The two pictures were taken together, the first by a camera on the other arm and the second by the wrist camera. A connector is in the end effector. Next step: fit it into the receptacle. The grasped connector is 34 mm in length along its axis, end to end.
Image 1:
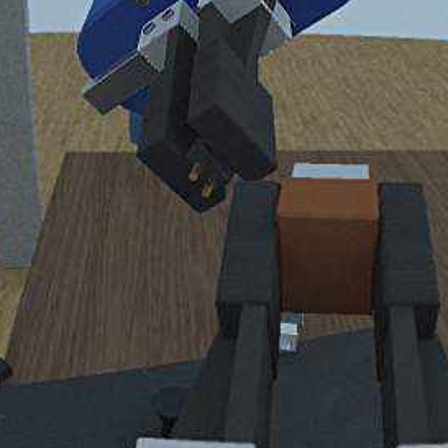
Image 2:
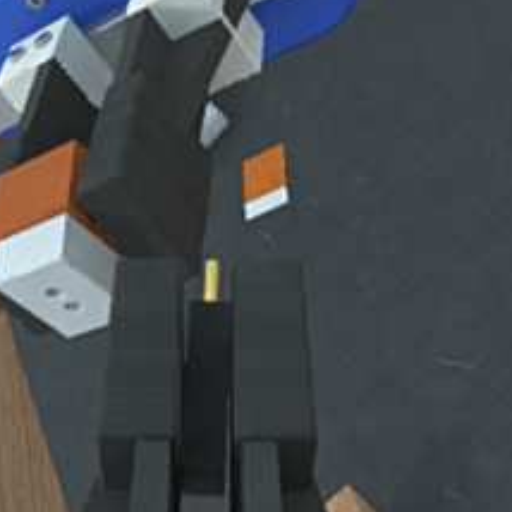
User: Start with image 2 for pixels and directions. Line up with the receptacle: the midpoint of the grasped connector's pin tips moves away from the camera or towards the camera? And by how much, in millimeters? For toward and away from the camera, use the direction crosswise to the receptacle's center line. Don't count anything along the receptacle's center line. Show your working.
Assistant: Image 2: tip at [212, 272], receptacle at [64, 300]
Image 1: tip at [199, 185], receptacle at [330, 205]
Let g be the gap along the axis, d the offset away from image 2's camera, and s the offset to the right in image 2
s ≈ 23.5 mm
In image 2 it looks -6.6 mm out along the axis: 0.85 g + 0.53 d - 0.04 s = -6.6
In image 1 it looks 2.7 mm out along the axis: 0.5 g - 0.65 d - 0.56 s = 2.7
Solving: g = 5.8 mm, d = -20.0 mm
=> 20.0 mm away

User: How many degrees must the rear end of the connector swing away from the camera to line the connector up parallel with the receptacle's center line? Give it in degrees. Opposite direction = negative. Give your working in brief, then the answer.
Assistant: If it were straight, the connector would be seen about 56° from end-on
It's seen about 59° from end-on
Its rear end leans 59 - 56 = 3° away from the camera, so its tip points towards the camera
=> -3

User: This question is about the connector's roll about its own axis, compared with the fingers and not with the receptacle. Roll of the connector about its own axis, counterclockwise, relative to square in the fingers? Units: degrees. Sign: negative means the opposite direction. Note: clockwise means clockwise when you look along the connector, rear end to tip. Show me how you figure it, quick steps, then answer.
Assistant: Across its tip, its midline runs from [206, 272] to [218, 272]
Square in the fingers, that would run from [206, 272] to [218, 272]
So it's rolled about 0°
=> 0

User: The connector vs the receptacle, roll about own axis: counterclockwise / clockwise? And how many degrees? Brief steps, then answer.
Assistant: Across its tip, its midline runs from [206, 272] to [218, 272]
Matched to the receptacle, that would run from [207, 273] to [217, 270]
So it's rolled about 33° clockwise
=> 33 degrees clockwise
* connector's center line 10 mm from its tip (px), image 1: [209, 166]
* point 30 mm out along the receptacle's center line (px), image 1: [334, 147]
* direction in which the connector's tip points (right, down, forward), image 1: [-0.10, 0.44, -0.89]
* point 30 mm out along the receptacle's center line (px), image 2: [48, 462]
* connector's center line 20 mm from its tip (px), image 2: [207, 392]
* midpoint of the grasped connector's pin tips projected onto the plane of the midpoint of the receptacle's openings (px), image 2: [212, 241]
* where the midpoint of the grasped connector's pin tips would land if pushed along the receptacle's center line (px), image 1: [194, 197]

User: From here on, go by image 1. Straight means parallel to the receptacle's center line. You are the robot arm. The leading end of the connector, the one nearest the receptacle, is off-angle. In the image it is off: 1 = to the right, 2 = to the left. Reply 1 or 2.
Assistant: 2

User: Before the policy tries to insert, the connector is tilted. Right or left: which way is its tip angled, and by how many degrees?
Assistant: Left, 3 degrees
